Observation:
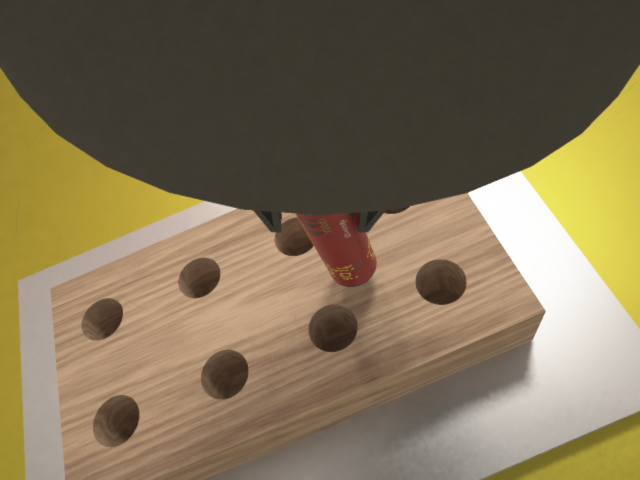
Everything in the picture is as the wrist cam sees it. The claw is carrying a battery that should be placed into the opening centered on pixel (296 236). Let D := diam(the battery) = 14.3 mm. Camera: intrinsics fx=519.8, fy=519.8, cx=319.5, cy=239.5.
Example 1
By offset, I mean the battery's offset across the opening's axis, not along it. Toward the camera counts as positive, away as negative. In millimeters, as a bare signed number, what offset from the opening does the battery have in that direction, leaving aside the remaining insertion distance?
22.5
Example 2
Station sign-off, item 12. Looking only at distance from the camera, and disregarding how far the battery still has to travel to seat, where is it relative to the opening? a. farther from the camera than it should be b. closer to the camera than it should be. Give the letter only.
b
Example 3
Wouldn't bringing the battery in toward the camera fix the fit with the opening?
No
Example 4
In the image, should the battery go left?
Yes
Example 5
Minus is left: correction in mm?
-12.9 mm
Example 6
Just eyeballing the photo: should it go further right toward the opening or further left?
It should go further left.
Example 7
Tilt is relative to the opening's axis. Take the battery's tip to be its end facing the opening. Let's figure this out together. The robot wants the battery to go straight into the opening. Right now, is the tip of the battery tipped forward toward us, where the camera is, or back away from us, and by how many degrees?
Forward toward us, 2.5 degrees.
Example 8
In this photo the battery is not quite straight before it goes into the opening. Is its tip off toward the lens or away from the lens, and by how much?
Toward the lens, 2.5°
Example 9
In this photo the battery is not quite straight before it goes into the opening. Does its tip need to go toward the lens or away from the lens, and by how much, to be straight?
Away from the lens, 2.5°
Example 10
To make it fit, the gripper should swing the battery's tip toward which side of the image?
Left
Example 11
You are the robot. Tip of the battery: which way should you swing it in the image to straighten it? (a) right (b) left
b
